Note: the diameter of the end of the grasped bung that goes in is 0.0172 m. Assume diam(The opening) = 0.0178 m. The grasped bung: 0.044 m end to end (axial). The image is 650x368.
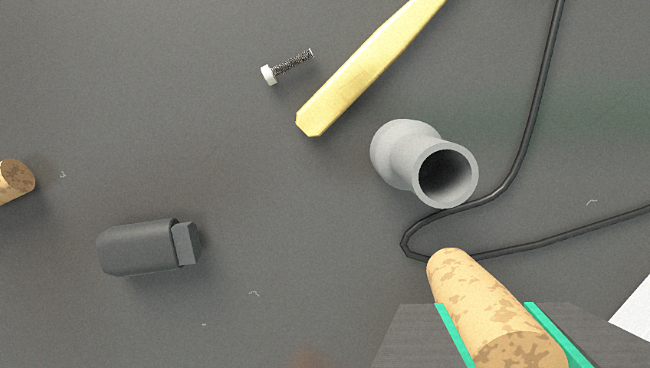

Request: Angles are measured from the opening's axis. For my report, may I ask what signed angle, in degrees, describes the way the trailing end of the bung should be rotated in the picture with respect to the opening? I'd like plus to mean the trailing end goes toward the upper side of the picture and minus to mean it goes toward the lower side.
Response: +3°
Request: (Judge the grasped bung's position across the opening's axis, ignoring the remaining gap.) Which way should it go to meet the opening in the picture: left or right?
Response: Right
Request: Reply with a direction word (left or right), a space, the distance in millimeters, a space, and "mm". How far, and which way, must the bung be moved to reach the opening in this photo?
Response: right 4.0 mm
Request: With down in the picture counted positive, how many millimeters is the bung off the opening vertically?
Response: 23.3 mm
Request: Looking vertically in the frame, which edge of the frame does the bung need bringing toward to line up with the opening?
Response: The top edge
